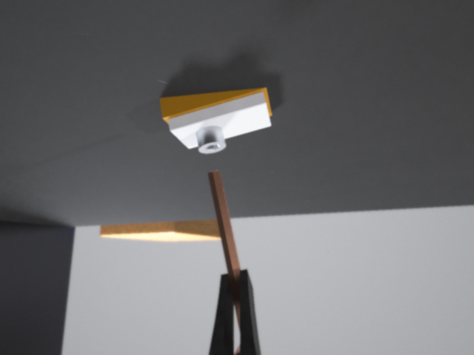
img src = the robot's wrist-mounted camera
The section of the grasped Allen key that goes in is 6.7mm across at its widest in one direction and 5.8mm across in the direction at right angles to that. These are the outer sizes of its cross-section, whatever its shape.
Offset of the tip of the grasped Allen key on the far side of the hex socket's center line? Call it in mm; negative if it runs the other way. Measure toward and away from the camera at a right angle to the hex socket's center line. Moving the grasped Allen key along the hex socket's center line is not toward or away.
0
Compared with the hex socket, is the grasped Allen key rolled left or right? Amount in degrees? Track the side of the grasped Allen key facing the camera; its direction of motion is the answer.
Unclear from this view: somewhere between 19 deg left and 16 deg right. A closer look or another angle would help.
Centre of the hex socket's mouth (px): (212, 147)
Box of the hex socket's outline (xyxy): [206, 145, 218, 150]
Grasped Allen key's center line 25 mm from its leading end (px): (223, 220)
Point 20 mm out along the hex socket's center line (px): (220, 184)
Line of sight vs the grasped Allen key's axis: 73 deg
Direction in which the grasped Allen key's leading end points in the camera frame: [-0.21, -0.94, 0.27]
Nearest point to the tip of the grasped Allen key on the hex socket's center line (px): (217, 171)
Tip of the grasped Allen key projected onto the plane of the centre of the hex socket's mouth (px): (209, 148)
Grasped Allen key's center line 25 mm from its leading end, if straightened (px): (223, 220)
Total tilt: 0 deg
